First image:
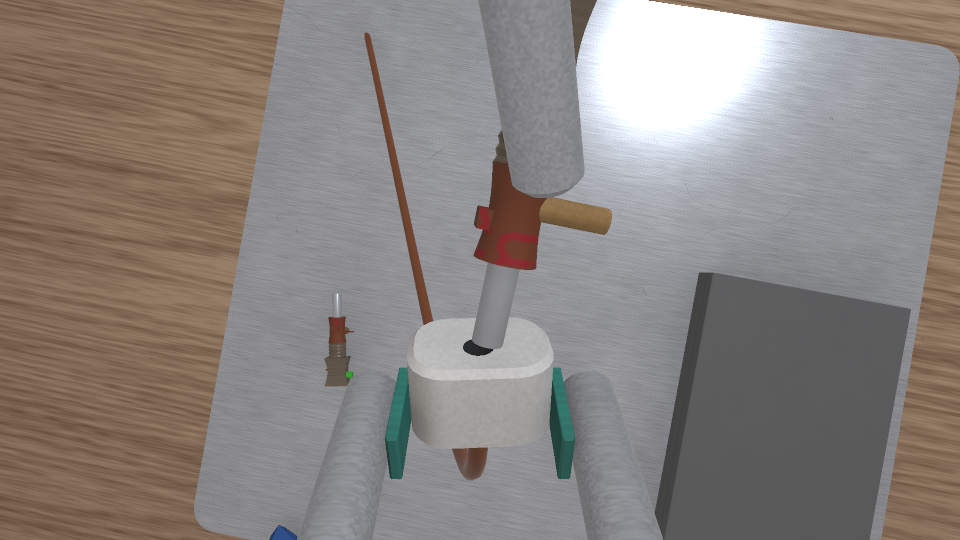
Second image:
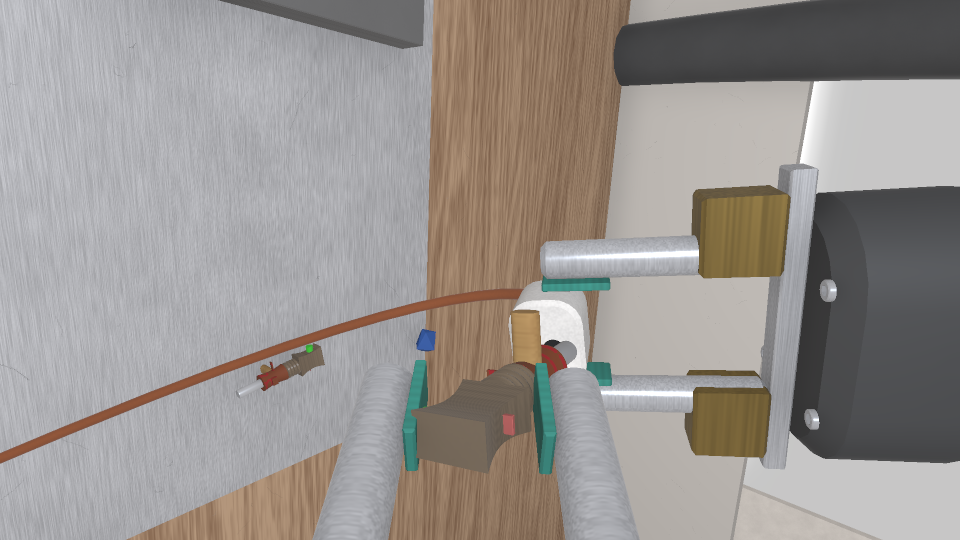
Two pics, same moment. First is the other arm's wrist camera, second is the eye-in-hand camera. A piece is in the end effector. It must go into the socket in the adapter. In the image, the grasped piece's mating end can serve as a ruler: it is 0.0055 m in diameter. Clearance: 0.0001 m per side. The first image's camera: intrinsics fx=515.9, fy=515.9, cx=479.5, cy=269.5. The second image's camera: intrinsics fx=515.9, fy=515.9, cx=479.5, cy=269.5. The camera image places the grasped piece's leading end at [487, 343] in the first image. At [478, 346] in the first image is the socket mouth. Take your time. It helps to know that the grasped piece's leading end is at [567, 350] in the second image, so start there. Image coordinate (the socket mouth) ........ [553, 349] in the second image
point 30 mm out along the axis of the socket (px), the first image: [477, 188]
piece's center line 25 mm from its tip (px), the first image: [517, 201]
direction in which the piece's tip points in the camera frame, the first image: [-0.20, 0.96, 0.18]
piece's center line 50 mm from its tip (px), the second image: [469, 424]
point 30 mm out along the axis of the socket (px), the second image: [535, 414]
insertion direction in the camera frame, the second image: [0.26, -0.33, 0.91]
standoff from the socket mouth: 3 mm
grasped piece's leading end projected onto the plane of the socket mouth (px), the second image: [568, 344]
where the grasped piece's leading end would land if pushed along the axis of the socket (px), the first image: [487, 359]

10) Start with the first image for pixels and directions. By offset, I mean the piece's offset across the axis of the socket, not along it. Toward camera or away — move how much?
4 mm away from the camera.

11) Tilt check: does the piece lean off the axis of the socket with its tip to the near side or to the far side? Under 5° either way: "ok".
near side

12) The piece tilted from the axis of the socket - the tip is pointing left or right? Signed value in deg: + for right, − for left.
-12

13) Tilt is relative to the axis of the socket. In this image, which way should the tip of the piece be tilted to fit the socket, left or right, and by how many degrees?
Right, 12 degrees
